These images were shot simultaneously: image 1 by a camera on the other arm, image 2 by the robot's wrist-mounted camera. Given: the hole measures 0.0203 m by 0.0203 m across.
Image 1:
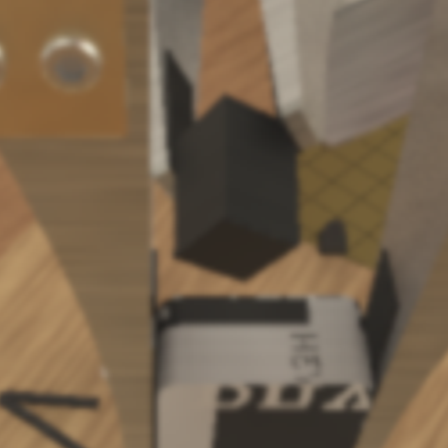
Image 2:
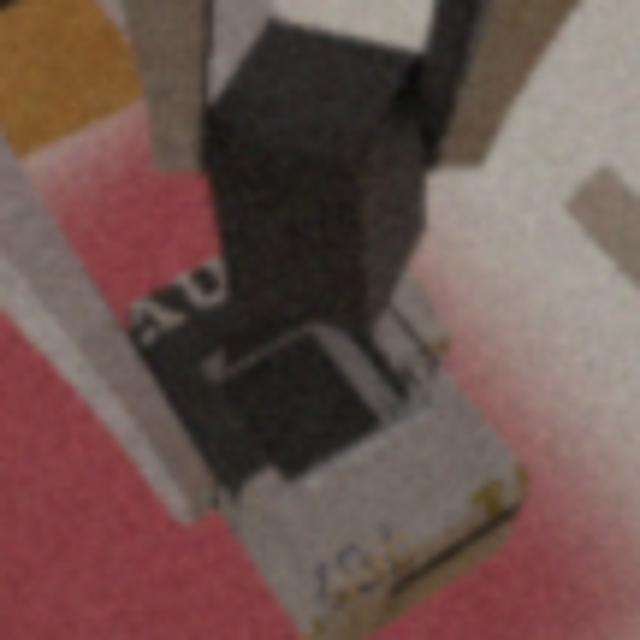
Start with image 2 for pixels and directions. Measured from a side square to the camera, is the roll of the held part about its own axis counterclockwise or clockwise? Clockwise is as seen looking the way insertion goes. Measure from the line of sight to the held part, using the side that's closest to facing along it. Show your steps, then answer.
Across its tip, its midline runs from x=259, y=243 to x=400, y=284
Square to the camera, that would run from x=252, y=270 to x=405, y=256
So it's rolled about 27° clockwise
Answer: clockwise
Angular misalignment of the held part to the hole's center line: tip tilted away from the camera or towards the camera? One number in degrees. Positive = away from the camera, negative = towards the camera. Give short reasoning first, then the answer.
If it were straight, the held part would be seen about 32° from end-on
It's seen about 40° from end-on
Its rear end leans 40 - 32 = 8° away from the camera, so its tip points towards the camera
Answer: -8
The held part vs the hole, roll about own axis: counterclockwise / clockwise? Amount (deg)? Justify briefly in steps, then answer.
Across its tip, its midline runs from x=259, y=243 to x=400, y=284
Matched to the hole, that would run from x=286, y=218 to x=374, y=311
So it's rolled about 32° counterclockwise
Answer: 32 degrees counterclockwise
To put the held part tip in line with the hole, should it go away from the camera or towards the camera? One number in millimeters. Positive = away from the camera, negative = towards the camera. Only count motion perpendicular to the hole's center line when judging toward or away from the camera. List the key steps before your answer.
Image 2: tip at x=328, y=263, hole at x=313, y=381
Image 1: tip at x=235, y=253, hole at x=247, y=371
Let g be the gap along the axis, d the offset away from image 2's camera, and s the offset to the right in image 2
s ≈ 0.3 mm
In image 2 it looks 13.1 mm out along the axis: 0.47 g + 0.88 d = 13.1
In image 1 it looks 22.1 mm out along the axis: 0.84 g + 0.46 d - 0.3 s = 22.1
Solving: g = 25.8 mm, d = 1.1 mm
Answer: -1.1
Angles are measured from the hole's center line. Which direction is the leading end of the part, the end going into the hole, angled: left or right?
right
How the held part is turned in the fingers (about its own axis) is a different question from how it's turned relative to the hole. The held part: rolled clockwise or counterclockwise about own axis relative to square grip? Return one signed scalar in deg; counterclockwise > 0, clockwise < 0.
-28
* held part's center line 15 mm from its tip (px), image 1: x=235, y=184
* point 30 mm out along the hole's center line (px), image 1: x=239, y=239
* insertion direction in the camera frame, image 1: [0.00, 0.87, -0.49]
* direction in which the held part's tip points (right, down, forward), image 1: [-0.02, 0.94, -0.33]
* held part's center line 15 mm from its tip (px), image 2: x=319, y=169
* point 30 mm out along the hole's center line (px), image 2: x=326, y=251
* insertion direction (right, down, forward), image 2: [0.02, 0.60, 0.80]
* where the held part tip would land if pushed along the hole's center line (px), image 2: x=316, y=374
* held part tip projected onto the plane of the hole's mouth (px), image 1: x=242, y=369
